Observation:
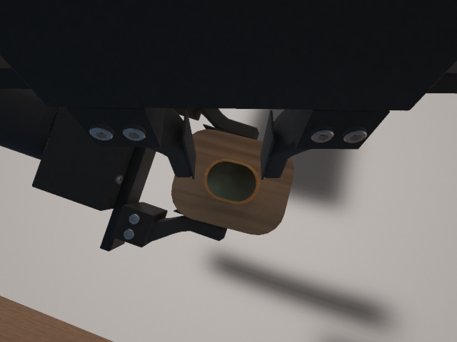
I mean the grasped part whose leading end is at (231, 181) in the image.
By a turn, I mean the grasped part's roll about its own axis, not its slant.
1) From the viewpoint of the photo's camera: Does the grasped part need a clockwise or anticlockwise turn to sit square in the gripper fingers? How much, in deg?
Clockwise, 4.5°
